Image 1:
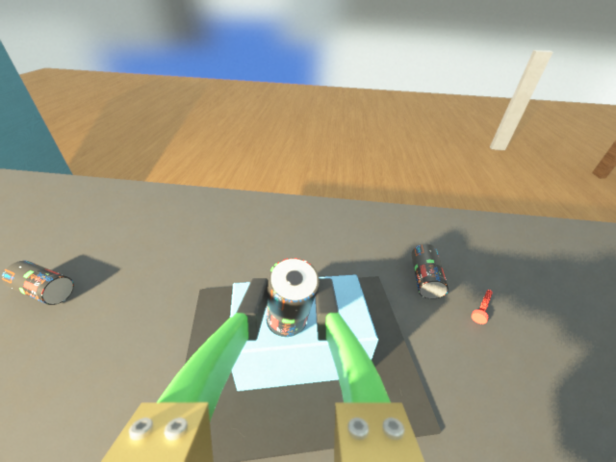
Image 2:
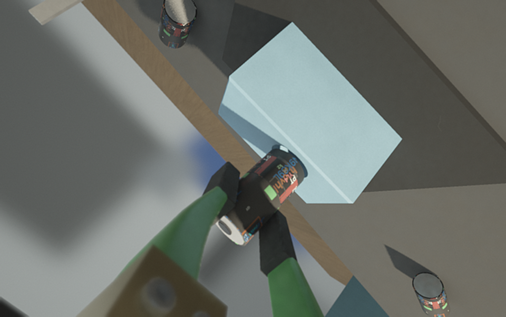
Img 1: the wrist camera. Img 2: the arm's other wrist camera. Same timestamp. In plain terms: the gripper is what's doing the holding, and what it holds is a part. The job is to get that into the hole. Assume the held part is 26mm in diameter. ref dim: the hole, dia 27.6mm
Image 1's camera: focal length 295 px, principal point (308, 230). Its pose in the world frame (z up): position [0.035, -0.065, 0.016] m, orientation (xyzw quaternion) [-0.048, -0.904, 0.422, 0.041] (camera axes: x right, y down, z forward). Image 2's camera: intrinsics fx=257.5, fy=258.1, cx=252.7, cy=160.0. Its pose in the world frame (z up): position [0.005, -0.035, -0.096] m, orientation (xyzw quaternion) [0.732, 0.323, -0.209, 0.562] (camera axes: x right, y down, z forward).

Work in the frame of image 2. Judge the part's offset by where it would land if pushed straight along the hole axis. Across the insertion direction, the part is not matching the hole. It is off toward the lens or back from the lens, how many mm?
Toward the lens, 2.3 mm.

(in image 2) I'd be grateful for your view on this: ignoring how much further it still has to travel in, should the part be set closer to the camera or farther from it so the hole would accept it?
farther

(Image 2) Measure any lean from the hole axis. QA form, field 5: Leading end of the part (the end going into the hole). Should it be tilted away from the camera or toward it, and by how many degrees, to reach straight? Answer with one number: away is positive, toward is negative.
-12°

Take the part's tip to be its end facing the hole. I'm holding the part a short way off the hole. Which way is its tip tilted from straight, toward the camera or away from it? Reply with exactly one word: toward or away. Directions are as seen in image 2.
away

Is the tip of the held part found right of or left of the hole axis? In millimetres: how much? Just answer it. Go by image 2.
right, 0.5 mm

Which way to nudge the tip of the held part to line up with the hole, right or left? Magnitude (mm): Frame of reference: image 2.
left, 0.5 mm
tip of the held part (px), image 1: (286, 317)
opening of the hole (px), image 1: (286, 317)
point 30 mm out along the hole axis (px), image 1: (286, 288)
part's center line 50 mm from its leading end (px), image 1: (294, 278)
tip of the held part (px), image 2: (285, 166)
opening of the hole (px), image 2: (289, 161)
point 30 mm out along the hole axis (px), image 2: (255, 198)
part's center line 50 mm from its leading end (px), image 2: (225, 227)
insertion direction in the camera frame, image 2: [0.67, -0.69, 0.28]
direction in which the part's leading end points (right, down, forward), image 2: [0.66, -0.59, 0.47]
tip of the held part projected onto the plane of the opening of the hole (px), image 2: (290, 161)
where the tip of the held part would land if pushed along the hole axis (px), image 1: (287, 321)
